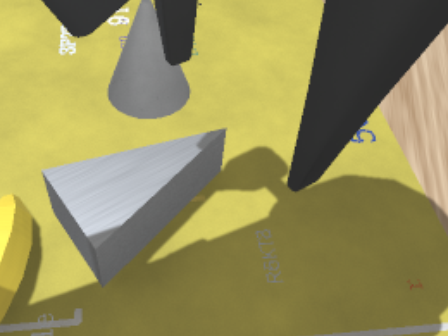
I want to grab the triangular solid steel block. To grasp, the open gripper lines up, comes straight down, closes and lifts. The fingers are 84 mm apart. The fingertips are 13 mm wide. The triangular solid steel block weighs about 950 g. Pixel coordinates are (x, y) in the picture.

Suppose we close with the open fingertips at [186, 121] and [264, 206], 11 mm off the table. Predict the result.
It slips out of the fingers as they lift.
